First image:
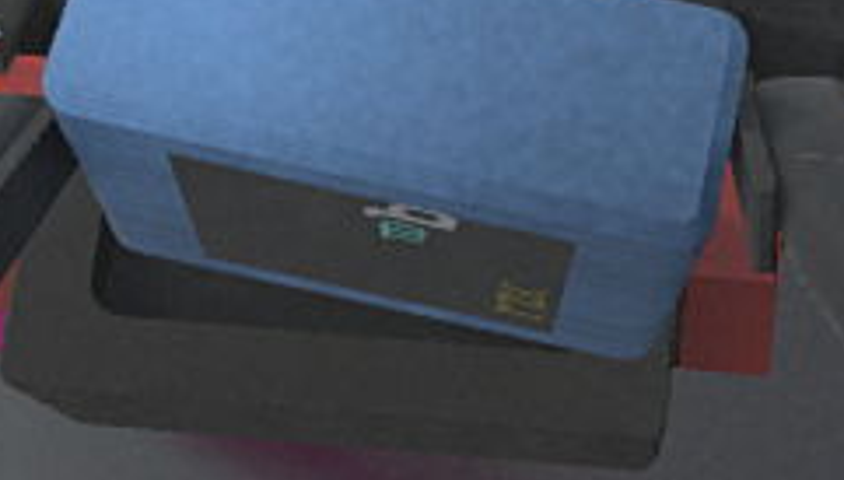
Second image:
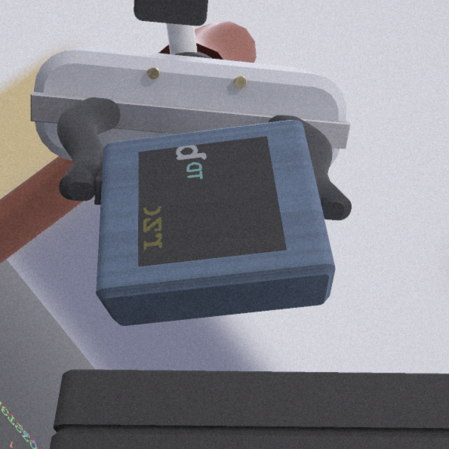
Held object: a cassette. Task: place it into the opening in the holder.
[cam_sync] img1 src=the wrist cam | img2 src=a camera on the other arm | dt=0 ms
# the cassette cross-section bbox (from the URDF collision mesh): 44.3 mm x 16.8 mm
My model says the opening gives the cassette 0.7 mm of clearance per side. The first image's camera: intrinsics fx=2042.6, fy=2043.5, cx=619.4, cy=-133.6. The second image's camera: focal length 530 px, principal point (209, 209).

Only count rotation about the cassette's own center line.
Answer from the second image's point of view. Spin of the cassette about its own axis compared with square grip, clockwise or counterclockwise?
Counterclockwise
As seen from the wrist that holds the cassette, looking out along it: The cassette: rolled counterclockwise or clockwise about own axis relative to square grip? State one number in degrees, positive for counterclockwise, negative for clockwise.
-13
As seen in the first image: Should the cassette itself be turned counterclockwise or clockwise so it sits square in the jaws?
Counterclockwise
